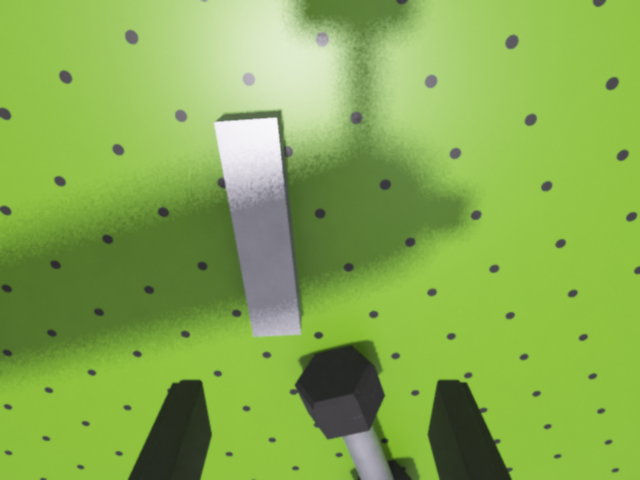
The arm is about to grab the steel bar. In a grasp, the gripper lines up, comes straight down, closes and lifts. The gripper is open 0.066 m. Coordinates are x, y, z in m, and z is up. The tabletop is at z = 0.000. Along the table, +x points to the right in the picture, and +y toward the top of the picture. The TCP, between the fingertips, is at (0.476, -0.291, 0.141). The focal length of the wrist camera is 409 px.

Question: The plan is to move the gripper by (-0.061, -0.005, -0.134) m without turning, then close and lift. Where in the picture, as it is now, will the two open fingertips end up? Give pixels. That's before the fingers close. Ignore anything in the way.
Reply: (160, 226) and (272, 226)

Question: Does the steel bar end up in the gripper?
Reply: No.
